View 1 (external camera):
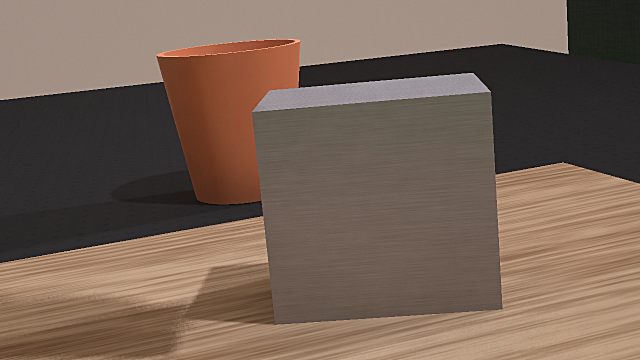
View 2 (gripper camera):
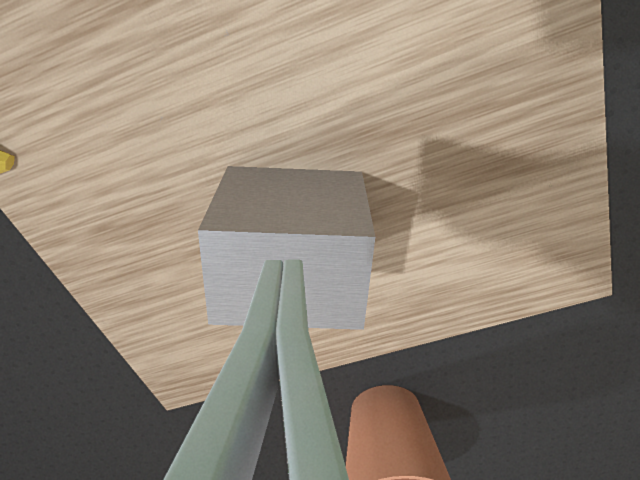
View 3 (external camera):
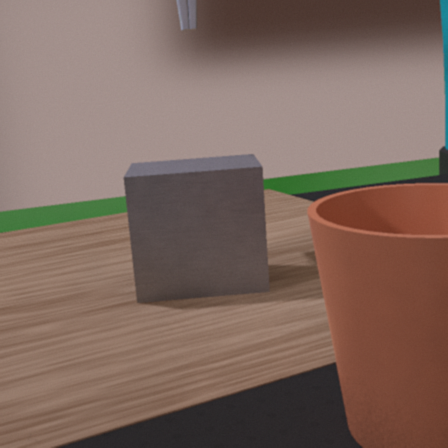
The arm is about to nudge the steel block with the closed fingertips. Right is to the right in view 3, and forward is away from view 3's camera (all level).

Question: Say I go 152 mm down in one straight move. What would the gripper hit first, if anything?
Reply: Nothing
